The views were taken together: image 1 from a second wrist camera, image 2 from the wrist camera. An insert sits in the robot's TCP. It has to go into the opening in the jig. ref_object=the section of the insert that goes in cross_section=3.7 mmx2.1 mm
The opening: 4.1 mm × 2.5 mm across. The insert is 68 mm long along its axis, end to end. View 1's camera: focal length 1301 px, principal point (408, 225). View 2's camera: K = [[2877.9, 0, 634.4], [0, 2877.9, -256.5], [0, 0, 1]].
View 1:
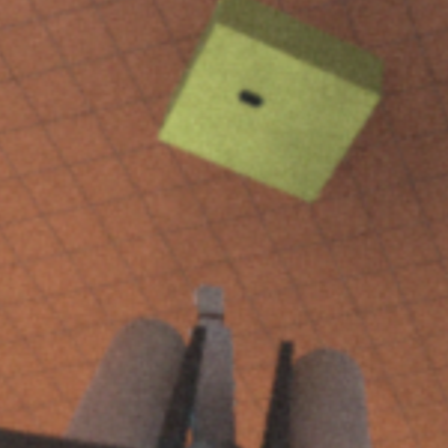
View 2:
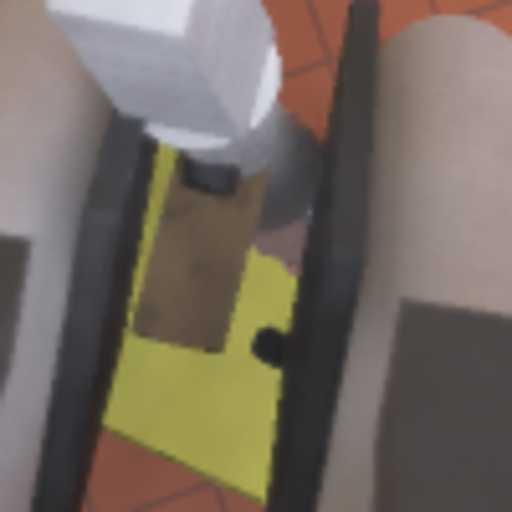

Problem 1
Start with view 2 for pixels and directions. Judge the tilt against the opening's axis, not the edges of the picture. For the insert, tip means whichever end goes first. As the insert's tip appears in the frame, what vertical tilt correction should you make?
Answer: Tip tilted up
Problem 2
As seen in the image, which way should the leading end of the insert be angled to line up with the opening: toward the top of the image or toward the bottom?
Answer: top
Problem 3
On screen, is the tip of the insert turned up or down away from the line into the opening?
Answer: down
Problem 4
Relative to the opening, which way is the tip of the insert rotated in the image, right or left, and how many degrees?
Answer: Right, 10 degrees
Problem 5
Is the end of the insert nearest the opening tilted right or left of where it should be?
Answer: right
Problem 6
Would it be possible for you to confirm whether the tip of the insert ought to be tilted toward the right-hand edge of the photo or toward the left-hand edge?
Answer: It ought to be tilted toward the left-hand edge.
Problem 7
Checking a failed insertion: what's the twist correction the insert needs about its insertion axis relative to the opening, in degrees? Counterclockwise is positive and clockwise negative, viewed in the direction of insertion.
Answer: -12°
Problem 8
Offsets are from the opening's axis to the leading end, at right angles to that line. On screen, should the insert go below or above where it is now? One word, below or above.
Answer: below
